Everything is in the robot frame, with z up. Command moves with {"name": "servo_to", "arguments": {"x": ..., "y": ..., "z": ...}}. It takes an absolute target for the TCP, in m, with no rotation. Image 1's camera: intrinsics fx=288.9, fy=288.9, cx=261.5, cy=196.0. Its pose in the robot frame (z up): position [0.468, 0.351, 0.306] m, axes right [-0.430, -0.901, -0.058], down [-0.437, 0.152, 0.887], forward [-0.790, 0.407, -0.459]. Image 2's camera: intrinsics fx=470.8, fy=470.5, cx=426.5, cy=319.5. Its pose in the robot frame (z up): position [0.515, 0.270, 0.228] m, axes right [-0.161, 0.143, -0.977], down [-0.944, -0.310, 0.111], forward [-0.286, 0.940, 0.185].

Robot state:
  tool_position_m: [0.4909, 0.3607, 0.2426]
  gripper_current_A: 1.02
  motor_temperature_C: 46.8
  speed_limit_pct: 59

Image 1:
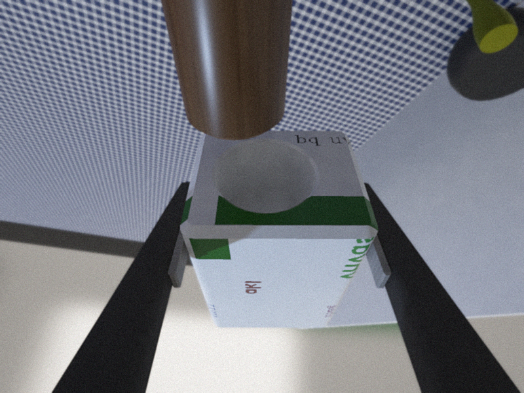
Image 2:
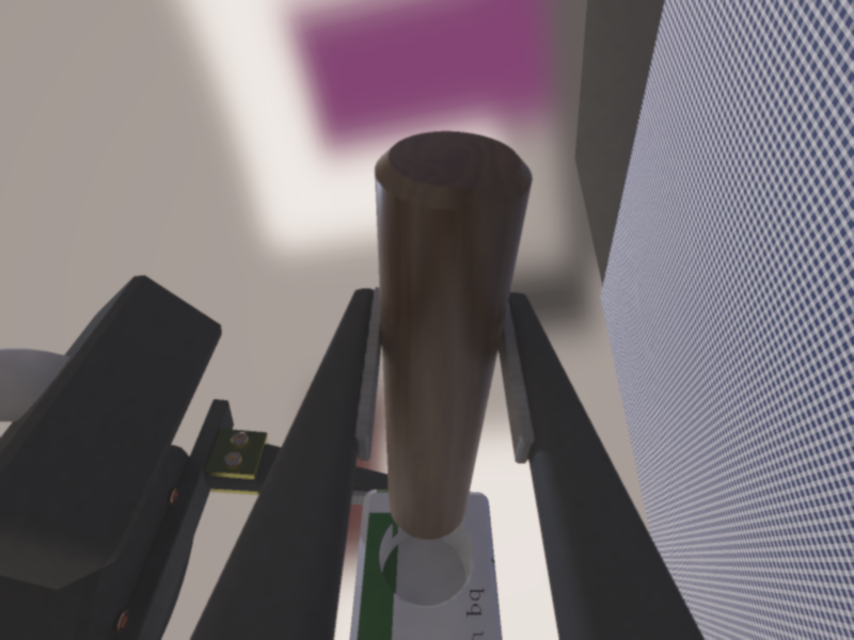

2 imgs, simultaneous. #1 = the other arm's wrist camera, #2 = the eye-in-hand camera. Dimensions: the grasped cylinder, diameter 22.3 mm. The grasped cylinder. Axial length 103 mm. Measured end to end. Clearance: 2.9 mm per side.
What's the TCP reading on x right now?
0.4909

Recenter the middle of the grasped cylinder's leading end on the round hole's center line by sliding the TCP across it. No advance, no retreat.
{"name": "servo_to", "arguments": {"x": 0.4878, "y": 0.3544, "z": 0.2421}}

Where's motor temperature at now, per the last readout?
46.8 C

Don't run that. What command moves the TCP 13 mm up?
{"name": "servo_to", "arguments": {"x": 0.4909, "y": 0.3607, "z": 0.2556}}
